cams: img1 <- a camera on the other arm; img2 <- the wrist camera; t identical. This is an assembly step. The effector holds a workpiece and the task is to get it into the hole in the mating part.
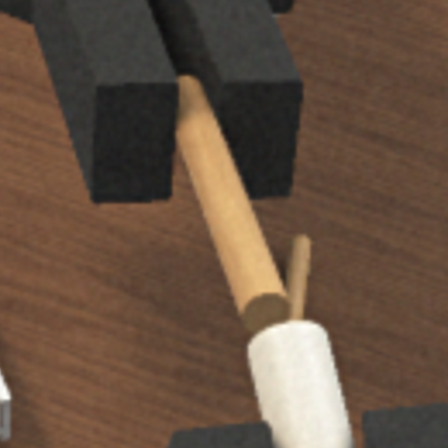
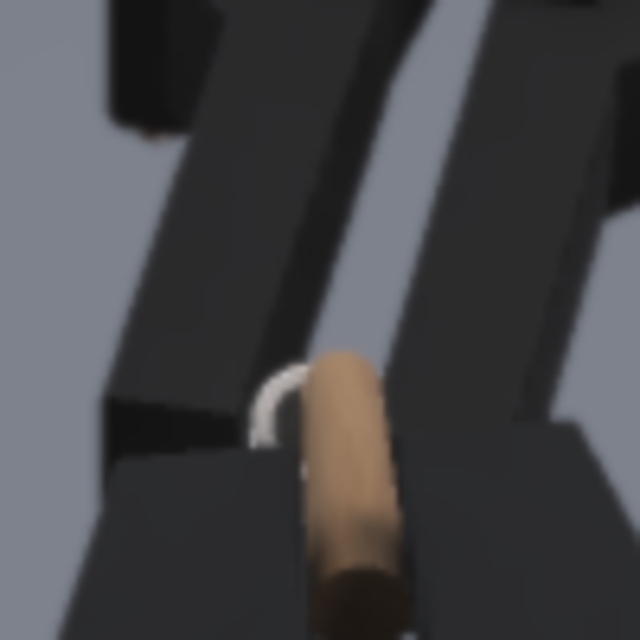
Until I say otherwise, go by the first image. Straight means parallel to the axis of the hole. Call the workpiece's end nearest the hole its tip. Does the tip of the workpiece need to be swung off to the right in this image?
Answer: No.
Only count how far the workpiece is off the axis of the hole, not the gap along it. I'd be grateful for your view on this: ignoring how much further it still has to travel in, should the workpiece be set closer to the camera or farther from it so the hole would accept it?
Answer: farther
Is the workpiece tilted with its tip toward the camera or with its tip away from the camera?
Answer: It's tilted 28.1° with its tip toward the camera.
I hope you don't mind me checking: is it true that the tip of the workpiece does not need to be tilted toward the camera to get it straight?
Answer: Yes
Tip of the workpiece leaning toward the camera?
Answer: Yes
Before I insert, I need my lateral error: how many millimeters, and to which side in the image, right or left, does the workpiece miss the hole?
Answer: 1.3 mm, left
